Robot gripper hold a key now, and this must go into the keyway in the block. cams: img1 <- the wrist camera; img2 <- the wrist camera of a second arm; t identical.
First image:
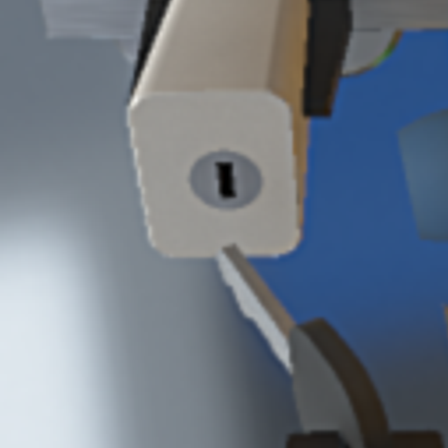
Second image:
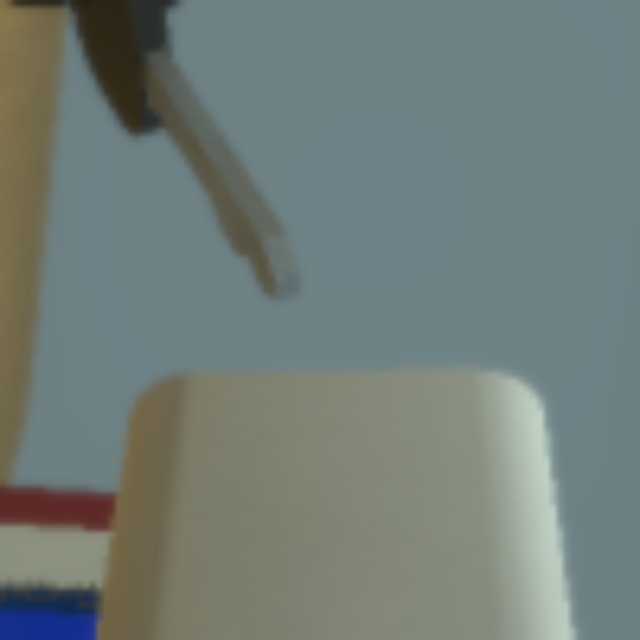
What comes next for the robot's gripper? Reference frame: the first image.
Tilt the key's rear end 23.6 degrees left and 14.6 degrees farther from the camera, pivoting on its tip. Shift the key 2.2 mm left and 4.4 mm farther from the camera. Then push it straight in.
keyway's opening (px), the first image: (226,180)
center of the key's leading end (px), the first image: (224,257)
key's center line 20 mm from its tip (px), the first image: (271,323)
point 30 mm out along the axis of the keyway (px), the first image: (204,290)
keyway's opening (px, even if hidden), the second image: (321,551)
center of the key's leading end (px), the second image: (288,289)
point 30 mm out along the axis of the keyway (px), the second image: (326,296)
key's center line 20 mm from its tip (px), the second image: (199,149)
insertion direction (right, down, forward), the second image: [0.01, 0.60, -0.80]
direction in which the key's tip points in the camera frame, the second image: [0.45, 0.63, -0.63]
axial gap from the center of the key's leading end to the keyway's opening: 26.6 mm
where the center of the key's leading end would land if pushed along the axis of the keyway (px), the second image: (277,518)
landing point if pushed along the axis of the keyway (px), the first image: (241,163)
